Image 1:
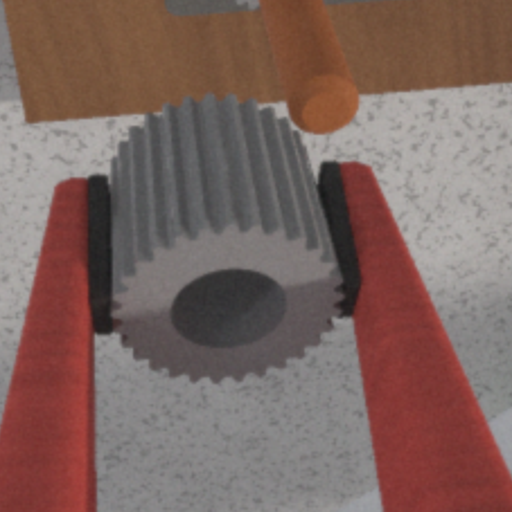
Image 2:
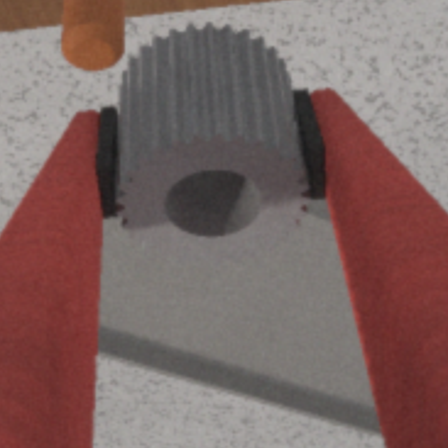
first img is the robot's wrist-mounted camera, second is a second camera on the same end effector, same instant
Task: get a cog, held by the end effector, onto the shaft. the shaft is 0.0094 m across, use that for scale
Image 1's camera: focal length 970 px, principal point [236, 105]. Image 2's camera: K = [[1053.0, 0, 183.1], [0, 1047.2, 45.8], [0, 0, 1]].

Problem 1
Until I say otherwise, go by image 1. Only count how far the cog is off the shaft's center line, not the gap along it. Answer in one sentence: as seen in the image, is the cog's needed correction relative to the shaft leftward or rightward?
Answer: Its needed correction is rightward.
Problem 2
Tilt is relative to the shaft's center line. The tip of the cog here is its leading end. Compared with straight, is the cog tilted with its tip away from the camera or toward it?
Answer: It's tilted with its tip toward the camera.
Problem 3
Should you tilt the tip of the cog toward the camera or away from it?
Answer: away
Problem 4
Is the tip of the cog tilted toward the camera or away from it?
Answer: toward
